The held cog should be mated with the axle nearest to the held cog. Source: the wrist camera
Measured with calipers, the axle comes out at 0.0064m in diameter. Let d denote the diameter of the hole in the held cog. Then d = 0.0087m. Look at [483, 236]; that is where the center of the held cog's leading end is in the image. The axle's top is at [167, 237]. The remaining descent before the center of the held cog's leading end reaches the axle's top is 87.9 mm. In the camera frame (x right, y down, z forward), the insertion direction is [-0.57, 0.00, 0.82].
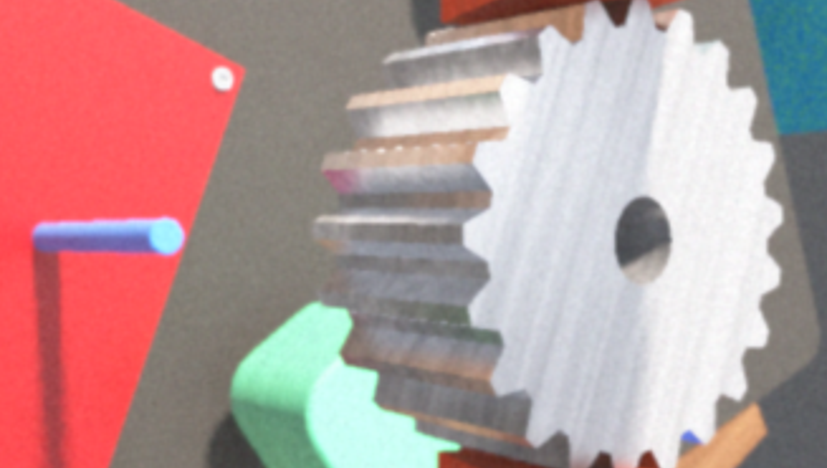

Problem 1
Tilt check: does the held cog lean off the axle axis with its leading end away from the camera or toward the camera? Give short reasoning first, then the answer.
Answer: Leading end at [483, 236]
20 mm back along its center line: [623, 240]
If it were straight, that would be at [617, 235]
The difference has a component of 5.8 px away from the camera
At about 7.02 px/mm, that's 5.8 / 7.02 = 0.8 mm
Its rear end leans asin(0.8 / 20) = 2° that way, so its leading end points toward the camera
=> Toward
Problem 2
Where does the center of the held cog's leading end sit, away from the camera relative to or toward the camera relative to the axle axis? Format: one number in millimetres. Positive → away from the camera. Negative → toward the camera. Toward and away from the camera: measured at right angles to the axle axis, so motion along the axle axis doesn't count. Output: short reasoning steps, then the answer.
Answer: Leading end at [483, 236], axle at [167, 237]
Gap along the axis ≈ 87.9 mm
Pushed straight on, it lands at [162, 237]
Its miss has a component of 5.4 px toward the camera
Scale that way ≈ 5.16 px/mm
Offset = 5.4 / 5.16 = 1.0 mm
=> -1.0
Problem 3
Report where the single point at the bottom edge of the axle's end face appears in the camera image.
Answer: [167, 254]
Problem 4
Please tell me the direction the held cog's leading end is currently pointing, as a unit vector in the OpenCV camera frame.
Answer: [-0.60, -0.03, 0.80]
